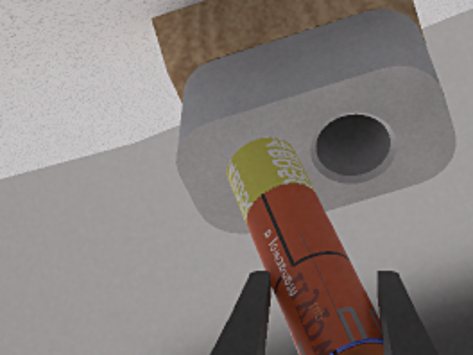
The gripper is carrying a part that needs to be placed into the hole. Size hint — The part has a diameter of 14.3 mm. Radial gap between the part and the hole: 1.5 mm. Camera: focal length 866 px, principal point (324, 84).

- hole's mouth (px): (353, 149)
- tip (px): (261, 163)
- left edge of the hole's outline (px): (316, 153)
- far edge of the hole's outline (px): (356, 178)
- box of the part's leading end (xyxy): [226, 136, 294, 190]
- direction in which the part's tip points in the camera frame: [-0.35, -0.58, 0.73]
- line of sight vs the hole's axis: 36 degrees
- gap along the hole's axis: 20 mm
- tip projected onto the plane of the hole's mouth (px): (259, 109)

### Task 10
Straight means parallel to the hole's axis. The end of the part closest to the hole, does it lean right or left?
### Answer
It leans left.

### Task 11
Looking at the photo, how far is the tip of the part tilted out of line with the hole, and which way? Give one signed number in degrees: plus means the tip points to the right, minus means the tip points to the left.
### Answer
-15°

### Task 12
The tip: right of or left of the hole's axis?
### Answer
left

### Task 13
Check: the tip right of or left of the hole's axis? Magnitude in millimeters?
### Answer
left, 20 mm

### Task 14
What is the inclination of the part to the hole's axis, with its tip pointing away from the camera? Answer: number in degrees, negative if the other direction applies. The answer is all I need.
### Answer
-8

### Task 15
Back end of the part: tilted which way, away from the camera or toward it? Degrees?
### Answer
Away from the camera, 8°

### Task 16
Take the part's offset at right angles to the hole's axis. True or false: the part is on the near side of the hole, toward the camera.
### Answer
True

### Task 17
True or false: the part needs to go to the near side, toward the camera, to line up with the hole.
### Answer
False
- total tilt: 17 degrees
